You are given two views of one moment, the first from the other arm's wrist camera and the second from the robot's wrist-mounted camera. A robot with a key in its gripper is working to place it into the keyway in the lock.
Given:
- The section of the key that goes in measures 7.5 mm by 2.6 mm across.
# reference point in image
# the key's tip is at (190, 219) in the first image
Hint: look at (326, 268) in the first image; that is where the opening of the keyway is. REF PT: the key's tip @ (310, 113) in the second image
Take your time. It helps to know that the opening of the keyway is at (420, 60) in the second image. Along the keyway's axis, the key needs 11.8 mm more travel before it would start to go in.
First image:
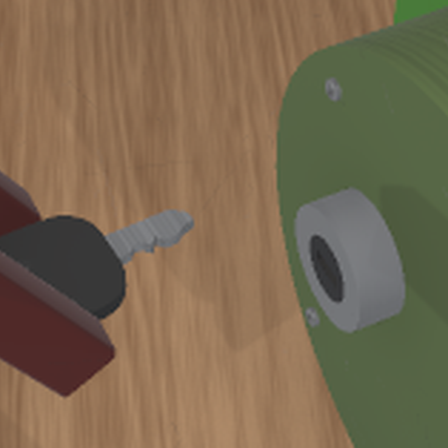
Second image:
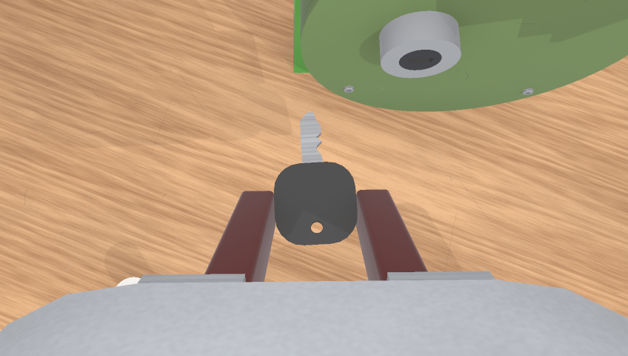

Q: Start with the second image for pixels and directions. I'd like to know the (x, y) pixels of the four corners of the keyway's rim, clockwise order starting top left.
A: (409, 57), (433, 58), (430, 62), (406, 62)
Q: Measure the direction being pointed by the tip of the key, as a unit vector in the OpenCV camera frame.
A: [-0.06, -0.97, 0.23]
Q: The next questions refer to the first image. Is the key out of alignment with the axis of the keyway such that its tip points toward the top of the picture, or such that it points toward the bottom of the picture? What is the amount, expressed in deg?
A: 2 degrees up
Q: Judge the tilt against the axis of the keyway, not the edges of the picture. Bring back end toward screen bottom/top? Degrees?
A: Toward screen top, 2°
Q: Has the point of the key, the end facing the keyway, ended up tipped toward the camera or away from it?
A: Away from it
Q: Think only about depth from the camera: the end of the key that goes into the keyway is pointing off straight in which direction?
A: Away from the camera
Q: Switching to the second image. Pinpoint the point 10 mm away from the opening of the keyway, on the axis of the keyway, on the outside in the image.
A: (422, 88)
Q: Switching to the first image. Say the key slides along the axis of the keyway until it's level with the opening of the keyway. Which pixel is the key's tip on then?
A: (242, 201)
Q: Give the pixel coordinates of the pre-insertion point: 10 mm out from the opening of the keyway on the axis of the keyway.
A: (279, 286)
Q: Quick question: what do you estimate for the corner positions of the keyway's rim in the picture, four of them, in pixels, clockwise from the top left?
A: (317, 249), (337, 278), (336, 288), (316, 258)
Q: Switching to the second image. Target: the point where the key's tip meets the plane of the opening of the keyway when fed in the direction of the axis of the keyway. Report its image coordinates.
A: (309, 82)
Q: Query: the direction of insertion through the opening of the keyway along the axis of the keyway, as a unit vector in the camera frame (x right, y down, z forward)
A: [-0.01, -0.97, 0.23]
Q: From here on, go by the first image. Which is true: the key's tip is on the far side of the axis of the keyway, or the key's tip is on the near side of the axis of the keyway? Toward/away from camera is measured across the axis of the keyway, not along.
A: Far side
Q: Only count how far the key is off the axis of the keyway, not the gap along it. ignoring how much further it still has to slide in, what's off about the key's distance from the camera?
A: it's too far
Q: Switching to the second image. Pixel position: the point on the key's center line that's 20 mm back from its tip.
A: (313, 168)
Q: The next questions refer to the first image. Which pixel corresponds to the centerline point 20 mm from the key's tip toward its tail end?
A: (103, 255)
